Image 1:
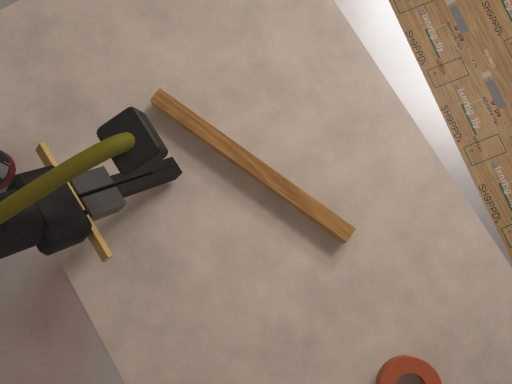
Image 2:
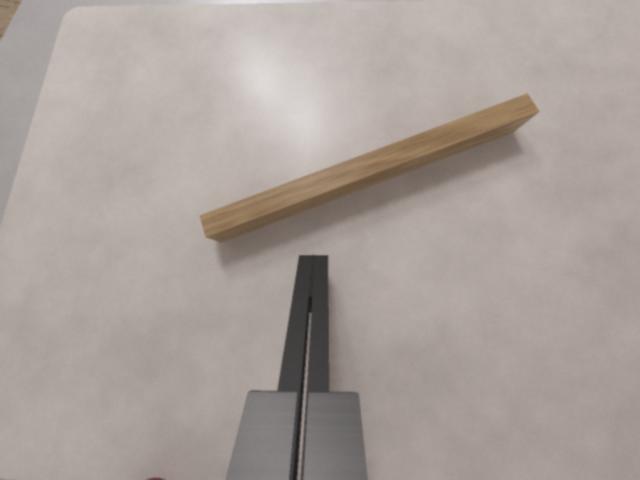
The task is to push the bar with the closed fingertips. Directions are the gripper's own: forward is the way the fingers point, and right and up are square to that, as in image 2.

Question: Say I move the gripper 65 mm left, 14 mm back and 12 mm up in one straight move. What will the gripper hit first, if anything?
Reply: Nothing
